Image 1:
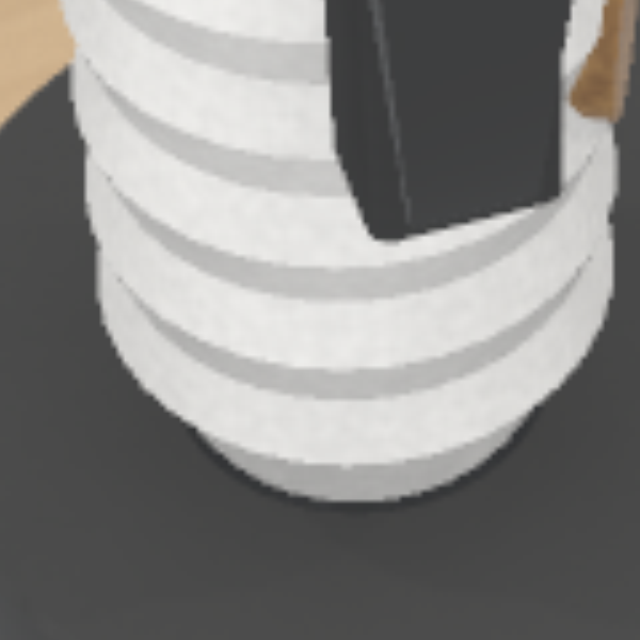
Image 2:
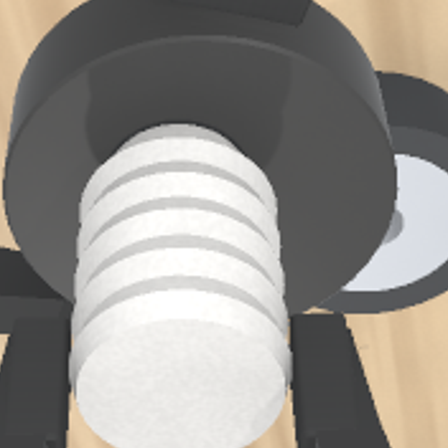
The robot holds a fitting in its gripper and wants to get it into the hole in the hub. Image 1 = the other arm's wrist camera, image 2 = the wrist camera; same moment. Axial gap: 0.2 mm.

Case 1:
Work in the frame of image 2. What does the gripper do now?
It's lined up and straight, so guide it straight in.
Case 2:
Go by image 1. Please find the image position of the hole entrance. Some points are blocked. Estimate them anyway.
(360, 355)
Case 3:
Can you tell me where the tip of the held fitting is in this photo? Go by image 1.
(360, 353)
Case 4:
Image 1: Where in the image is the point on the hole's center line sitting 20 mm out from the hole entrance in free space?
(346, 71)
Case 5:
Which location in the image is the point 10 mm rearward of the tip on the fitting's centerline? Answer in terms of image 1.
(353, 217)
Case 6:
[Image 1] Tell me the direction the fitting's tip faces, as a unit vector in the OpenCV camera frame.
[0.03, 0.79, 0.62]
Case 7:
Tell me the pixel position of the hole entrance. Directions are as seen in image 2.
(177, 177)
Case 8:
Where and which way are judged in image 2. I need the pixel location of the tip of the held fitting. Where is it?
(178, 178)
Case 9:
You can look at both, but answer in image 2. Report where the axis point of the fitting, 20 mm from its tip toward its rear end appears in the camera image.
(179, 284)
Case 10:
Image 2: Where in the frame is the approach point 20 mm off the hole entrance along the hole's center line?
(179, 283)
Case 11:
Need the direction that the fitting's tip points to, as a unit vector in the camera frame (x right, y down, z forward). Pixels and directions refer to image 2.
[-0.02, -0.57, 0.82]
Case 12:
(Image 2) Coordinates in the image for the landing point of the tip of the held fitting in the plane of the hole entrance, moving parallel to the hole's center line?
(177, 177)
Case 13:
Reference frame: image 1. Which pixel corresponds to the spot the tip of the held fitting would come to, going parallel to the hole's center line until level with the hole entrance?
(360, 355)
